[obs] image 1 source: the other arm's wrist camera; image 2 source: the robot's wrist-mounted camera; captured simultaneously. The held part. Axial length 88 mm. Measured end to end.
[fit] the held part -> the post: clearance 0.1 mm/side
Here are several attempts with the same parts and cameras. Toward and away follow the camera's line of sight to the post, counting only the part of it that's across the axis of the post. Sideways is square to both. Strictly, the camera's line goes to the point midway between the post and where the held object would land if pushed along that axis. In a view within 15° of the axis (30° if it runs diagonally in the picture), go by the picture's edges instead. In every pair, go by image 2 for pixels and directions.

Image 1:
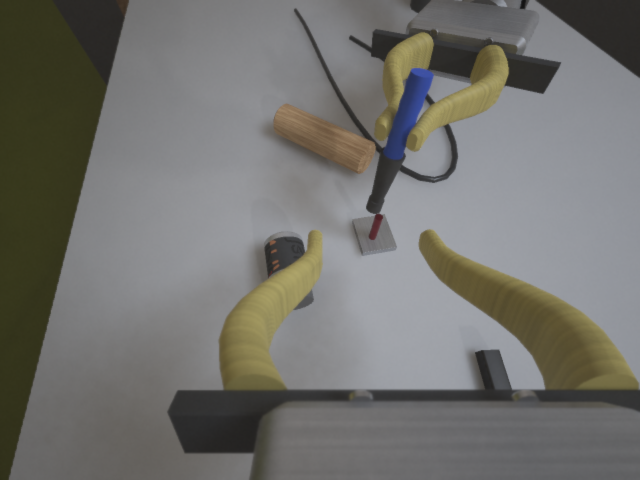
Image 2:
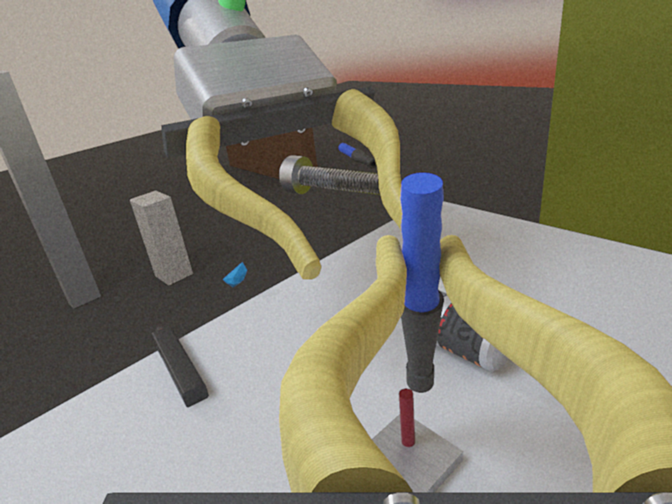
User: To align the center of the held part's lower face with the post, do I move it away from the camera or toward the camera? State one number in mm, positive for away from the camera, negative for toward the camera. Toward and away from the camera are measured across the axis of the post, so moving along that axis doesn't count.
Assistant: -1
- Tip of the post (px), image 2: (406, 393)
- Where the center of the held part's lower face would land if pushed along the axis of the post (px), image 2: (420, 392)

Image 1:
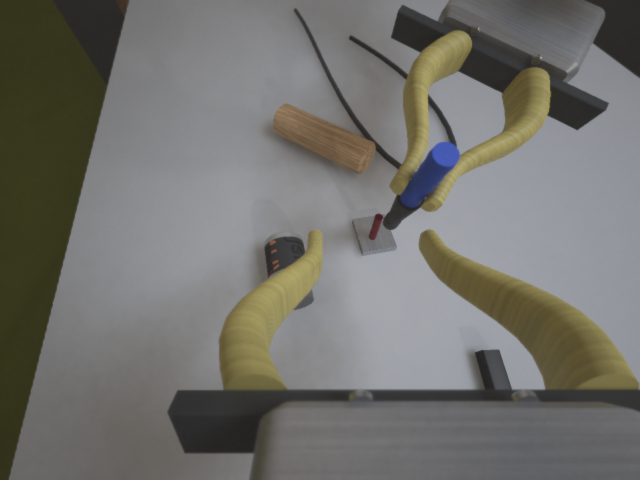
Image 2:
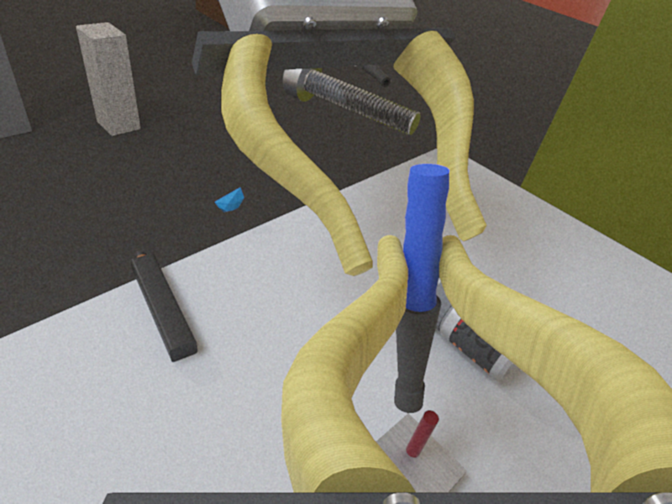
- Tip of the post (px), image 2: (431, 417)
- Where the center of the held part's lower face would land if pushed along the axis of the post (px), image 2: (406, 408)

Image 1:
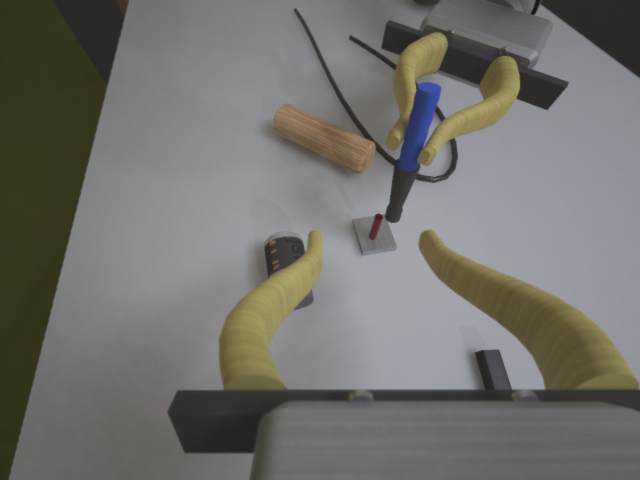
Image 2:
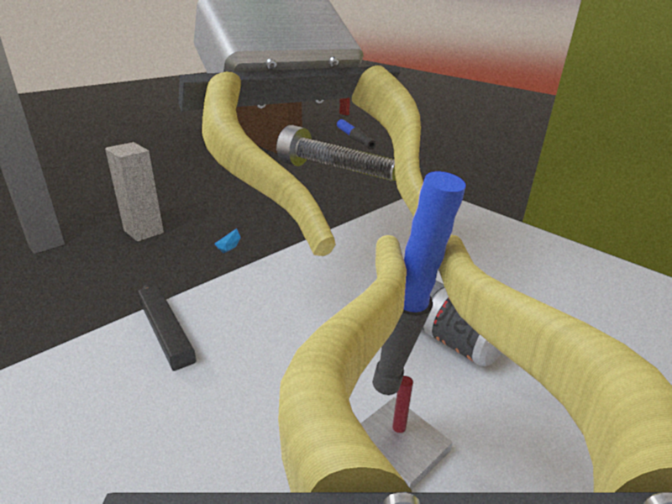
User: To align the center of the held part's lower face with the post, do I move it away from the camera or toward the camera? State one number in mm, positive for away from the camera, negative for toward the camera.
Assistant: 5
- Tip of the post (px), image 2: (406, 381)
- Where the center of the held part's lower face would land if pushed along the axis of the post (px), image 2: (385, 387)

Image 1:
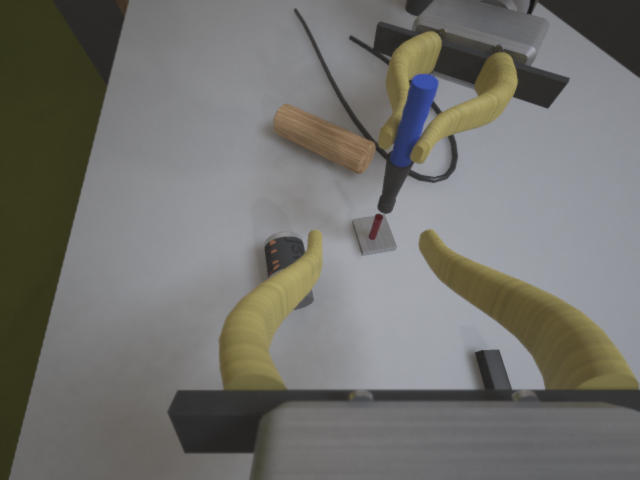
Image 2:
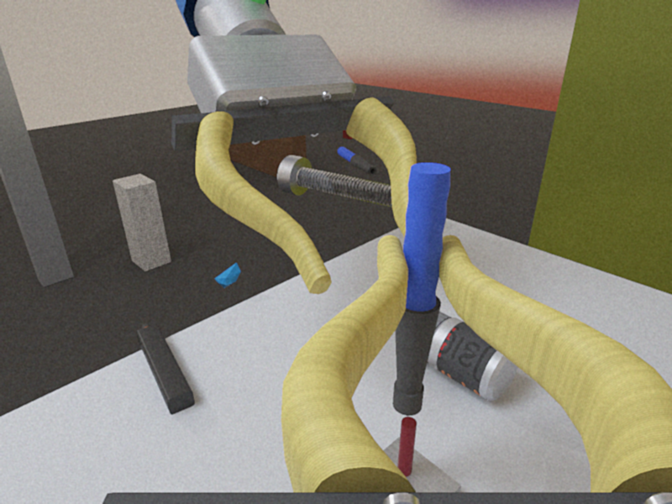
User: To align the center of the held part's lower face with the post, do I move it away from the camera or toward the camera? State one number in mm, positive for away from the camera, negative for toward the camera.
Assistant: 2
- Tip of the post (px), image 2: (409, 422)
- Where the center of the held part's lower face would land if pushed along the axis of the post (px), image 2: (405, 425)

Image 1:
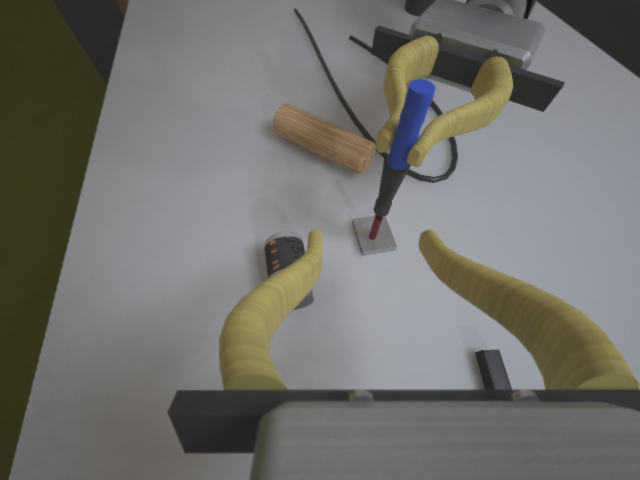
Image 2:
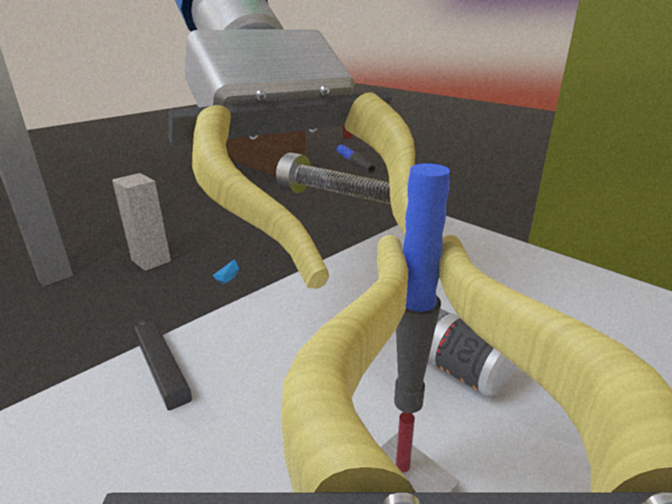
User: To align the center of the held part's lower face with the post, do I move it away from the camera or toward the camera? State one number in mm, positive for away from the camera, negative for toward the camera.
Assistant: 0
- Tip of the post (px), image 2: (407, 417)
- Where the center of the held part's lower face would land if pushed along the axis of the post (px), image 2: (407, 417)
